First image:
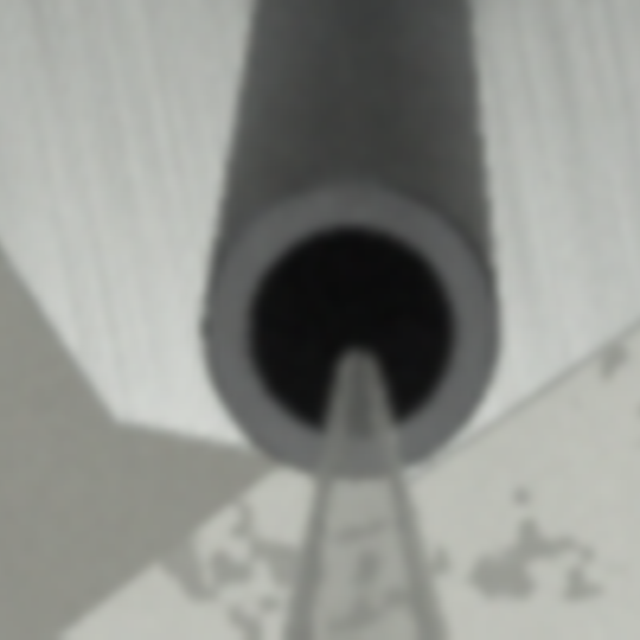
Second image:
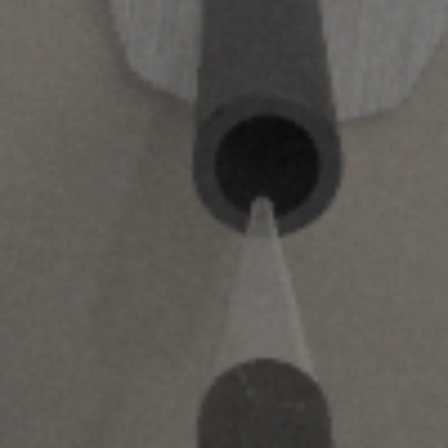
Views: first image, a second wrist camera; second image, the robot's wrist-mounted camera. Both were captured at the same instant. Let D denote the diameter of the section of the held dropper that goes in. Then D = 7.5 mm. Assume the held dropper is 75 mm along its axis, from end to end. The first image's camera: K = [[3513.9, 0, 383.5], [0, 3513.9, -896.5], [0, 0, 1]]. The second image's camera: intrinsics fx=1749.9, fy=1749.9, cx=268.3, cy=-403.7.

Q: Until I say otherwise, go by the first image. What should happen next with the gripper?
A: Shift the held dropper 1 mm away from the camera. Then push it straight in.
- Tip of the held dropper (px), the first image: [358, 372]
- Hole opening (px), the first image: [351, 331]
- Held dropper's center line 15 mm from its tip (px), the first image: [362, 520]
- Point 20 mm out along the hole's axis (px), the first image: [344, 501]
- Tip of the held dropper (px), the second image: [261, 206]
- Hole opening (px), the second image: [267, 166]
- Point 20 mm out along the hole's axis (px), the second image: [271, 270]
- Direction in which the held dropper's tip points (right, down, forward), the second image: [-0.01, -0.04, 1.00]
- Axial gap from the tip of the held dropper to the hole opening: 7 mm
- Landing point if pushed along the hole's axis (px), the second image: [260, 171]
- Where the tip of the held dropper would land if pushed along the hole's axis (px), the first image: [359, 316]
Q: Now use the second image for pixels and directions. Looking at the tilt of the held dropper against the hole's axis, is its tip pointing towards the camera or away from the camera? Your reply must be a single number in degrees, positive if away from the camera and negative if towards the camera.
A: 2
